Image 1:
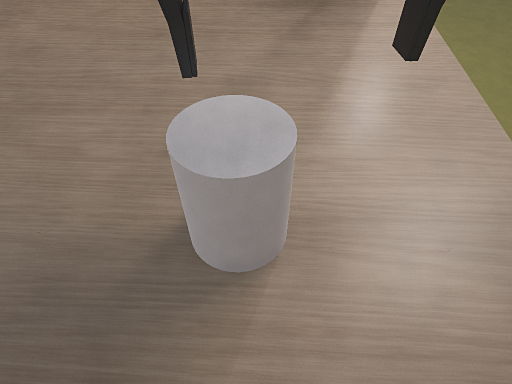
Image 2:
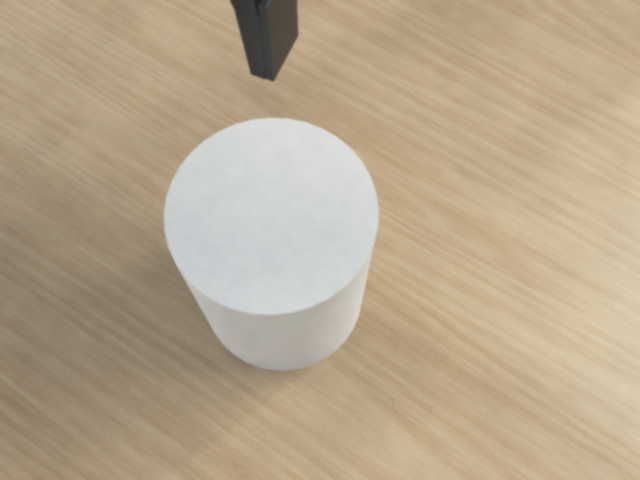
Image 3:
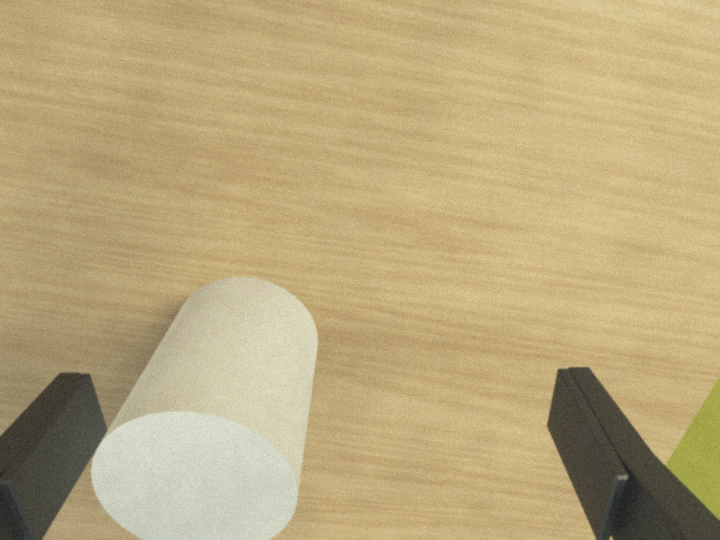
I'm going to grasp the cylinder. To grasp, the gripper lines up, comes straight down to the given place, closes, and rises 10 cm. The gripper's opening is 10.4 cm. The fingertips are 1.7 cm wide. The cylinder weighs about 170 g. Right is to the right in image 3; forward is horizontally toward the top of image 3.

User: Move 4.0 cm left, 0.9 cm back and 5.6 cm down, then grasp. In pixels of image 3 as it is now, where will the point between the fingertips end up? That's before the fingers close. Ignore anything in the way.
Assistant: (216, 307)

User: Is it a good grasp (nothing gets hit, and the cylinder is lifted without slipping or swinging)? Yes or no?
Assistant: No

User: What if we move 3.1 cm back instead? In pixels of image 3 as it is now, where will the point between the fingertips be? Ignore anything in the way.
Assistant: (328, 492)

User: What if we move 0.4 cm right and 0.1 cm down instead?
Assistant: (340, 396)
